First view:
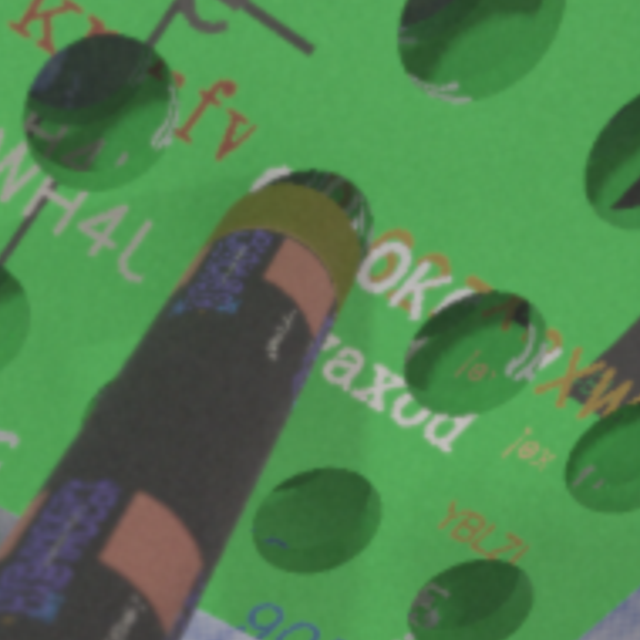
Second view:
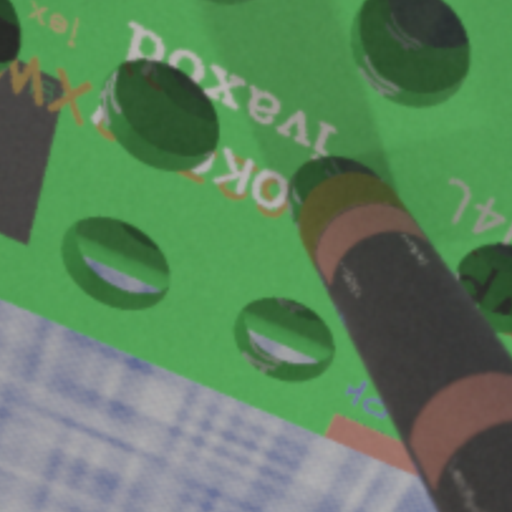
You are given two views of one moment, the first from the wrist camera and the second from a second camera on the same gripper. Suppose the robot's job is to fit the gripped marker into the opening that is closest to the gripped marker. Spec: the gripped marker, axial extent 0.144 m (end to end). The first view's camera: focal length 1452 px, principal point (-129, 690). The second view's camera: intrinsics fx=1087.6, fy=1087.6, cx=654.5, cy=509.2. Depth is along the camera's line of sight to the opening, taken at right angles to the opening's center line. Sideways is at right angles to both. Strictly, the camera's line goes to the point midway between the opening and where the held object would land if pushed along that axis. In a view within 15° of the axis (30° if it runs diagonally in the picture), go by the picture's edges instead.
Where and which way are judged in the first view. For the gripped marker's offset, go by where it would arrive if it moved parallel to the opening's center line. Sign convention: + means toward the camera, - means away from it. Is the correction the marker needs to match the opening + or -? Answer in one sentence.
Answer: The correction is -.

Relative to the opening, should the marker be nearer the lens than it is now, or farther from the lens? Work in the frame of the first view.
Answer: Farther

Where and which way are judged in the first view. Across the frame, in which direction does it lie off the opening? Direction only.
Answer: left

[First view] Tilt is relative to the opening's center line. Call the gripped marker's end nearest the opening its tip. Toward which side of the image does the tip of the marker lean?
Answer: Right
